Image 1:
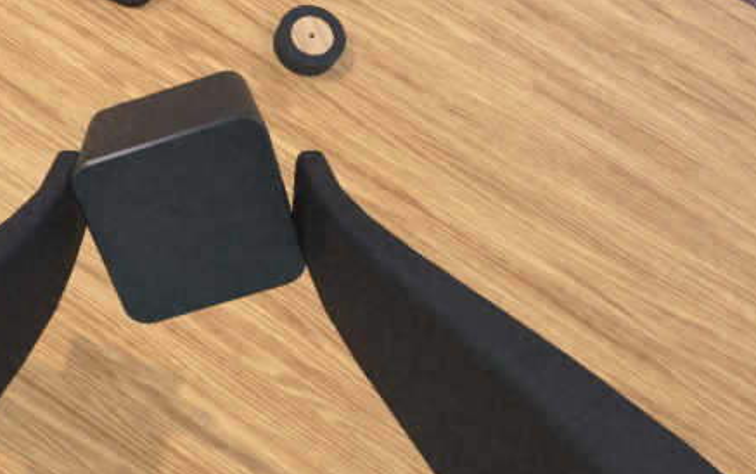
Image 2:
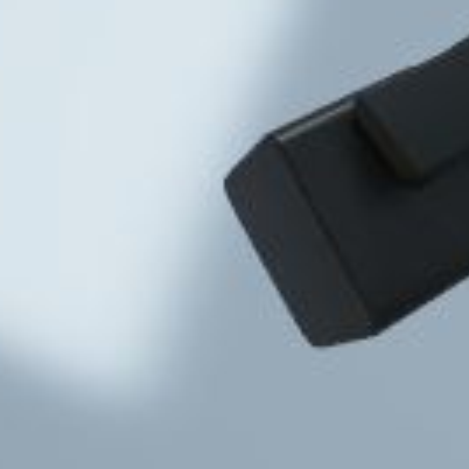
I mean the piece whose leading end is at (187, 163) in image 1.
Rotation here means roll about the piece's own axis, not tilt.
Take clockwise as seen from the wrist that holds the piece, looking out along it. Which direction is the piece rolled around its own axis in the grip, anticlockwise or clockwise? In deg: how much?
Anticlockwise, 18 degrees
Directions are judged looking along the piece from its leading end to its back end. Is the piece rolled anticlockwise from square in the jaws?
No
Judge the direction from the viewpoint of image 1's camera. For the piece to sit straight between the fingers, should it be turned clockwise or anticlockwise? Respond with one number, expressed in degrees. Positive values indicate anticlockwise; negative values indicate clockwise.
-18
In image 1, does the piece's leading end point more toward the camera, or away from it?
Away
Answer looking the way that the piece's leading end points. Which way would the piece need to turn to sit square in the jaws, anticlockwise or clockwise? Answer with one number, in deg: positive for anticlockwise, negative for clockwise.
-18
